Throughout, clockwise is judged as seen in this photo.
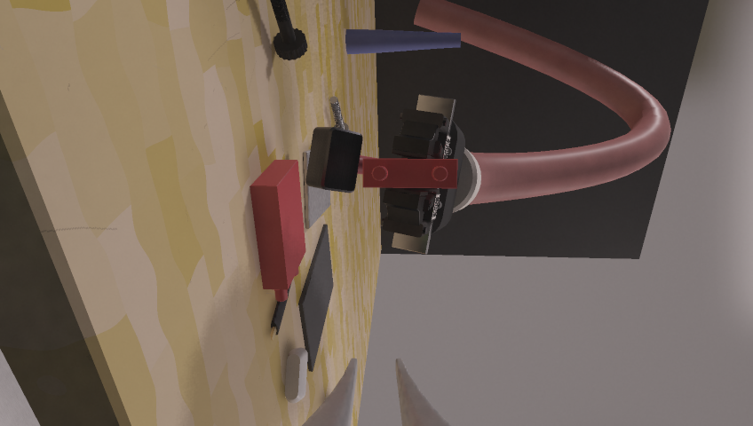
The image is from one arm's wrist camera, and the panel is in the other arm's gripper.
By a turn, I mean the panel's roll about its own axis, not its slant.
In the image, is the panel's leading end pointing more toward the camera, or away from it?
toward

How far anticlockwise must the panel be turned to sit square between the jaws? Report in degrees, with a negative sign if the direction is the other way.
-10

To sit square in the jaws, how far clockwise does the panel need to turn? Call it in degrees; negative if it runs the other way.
10
